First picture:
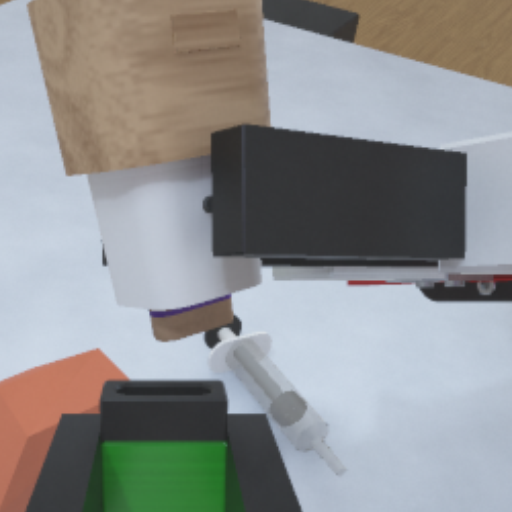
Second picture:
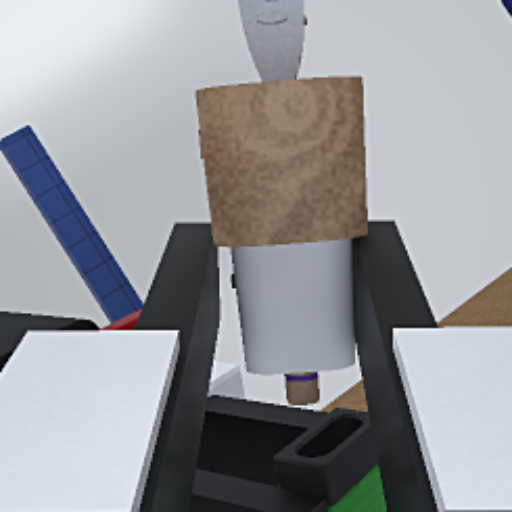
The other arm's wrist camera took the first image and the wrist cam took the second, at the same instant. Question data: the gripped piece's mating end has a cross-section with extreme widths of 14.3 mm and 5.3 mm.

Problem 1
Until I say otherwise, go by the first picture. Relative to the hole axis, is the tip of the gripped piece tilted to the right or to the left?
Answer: Right

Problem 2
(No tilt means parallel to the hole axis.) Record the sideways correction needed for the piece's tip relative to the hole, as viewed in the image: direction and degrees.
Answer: Left, 9.0°

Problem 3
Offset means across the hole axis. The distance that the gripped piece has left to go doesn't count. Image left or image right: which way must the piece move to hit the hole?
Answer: Image left

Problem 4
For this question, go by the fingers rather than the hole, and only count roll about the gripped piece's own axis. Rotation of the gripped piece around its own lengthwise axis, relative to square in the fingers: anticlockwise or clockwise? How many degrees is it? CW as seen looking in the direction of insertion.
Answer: Clockwise, 1.2°

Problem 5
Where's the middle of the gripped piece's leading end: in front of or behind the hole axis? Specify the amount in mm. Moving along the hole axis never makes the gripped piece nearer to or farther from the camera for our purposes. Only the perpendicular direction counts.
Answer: In front, 0.3 mm

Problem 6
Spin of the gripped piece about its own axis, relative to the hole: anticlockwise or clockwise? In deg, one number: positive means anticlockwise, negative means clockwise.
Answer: 35.6

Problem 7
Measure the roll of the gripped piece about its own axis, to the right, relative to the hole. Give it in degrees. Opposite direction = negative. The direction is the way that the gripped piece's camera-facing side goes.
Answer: 35.6

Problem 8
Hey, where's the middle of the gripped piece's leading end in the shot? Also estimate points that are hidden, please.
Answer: (194, 330)

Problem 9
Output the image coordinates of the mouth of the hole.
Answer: (163, 388)

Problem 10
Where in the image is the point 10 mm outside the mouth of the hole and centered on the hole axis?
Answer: (163, 327)

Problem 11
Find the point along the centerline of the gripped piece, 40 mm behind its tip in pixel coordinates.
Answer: (154, 61)

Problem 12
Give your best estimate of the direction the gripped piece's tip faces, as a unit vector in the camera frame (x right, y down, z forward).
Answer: [0.16, 0.95, 0.28]

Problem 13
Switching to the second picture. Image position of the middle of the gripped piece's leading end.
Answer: (303, 393)

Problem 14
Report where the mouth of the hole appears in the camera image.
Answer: (330, 434)

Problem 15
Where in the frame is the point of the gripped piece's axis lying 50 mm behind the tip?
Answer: (279, 87)

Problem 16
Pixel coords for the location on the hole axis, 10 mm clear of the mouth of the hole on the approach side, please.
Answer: (321, 379)

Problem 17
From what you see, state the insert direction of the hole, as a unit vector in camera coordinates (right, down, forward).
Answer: [0.17, 0.97, 0.19]

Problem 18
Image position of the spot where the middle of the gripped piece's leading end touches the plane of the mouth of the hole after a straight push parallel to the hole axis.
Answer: (313, 447)

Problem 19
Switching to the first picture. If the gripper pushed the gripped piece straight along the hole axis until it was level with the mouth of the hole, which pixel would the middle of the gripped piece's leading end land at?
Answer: (194, 389)

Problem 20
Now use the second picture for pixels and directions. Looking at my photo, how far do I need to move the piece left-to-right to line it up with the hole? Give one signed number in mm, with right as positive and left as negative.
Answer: +3.3 mm

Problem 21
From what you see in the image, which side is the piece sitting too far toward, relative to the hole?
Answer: The left

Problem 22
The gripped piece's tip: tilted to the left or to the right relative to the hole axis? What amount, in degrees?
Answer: Left, 5.5°

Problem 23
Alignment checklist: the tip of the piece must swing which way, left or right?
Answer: right
